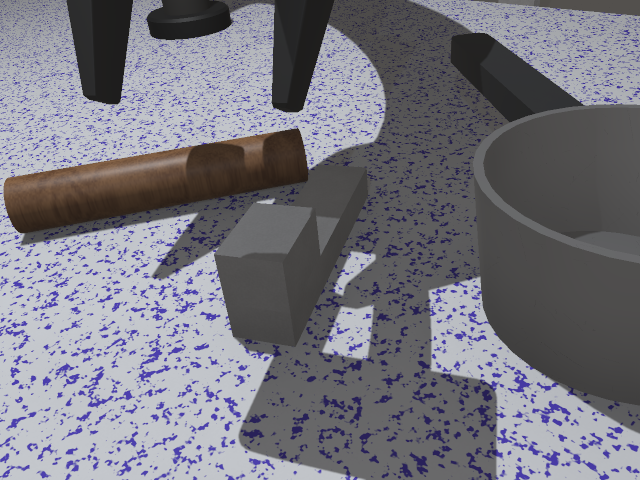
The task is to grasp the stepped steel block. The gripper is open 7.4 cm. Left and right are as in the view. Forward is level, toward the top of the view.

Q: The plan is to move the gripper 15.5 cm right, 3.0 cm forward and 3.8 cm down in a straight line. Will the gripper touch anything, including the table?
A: Yes
